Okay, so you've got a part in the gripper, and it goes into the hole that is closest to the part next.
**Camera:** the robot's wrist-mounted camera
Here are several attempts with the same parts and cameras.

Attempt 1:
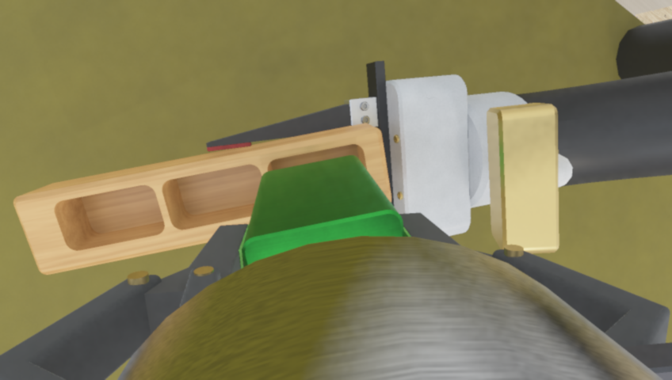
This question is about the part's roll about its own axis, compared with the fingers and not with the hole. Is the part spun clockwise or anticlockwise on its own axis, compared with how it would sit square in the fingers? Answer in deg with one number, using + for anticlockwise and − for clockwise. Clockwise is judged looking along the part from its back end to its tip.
+8

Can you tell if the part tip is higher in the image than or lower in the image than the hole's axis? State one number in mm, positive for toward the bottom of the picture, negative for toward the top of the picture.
+2.0

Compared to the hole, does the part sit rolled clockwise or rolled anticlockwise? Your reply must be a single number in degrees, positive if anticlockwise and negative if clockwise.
0

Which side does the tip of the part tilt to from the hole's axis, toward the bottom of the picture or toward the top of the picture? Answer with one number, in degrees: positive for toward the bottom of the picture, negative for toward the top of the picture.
-3

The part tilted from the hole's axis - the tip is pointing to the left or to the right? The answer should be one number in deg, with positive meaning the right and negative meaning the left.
-1
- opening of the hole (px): [319, 177]

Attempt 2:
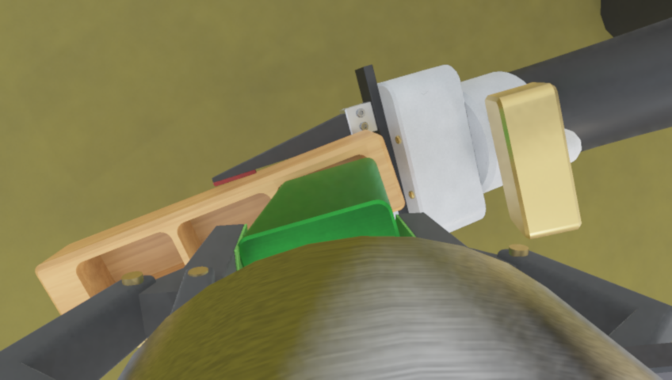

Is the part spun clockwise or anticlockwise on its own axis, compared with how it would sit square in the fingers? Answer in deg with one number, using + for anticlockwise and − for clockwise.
+15

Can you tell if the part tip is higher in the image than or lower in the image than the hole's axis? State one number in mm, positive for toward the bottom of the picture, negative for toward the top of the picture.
-2.7

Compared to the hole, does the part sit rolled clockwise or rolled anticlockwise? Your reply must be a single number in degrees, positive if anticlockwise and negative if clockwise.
-3

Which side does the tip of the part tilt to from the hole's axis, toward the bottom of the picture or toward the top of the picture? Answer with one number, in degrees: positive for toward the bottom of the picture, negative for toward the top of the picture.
-1

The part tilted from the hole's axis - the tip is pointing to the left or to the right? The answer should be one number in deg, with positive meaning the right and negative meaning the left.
+9
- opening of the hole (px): [329, 193]

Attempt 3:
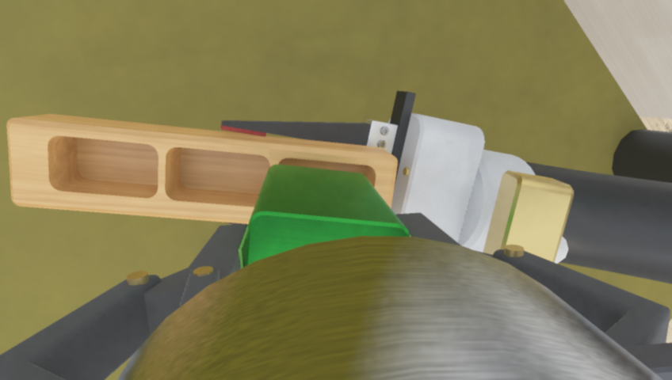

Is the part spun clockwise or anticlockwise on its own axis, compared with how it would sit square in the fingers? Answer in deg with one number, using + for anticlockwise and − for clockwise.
-9

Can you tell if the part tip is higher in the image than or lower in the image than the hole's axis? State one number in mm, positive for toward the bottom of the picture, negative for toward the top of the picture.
+0.4

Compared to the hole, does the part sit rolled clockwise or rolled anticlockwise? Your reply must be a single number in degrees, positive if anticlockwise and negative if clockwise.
-1

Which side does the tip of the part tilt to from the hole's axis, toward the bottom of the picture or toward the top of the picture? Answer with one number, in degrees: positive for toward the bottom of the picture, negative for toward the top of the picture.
0

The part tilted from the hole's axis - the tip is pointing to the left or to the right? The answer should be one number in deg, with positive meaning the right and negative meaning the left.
0
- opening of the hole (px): [325, 187]
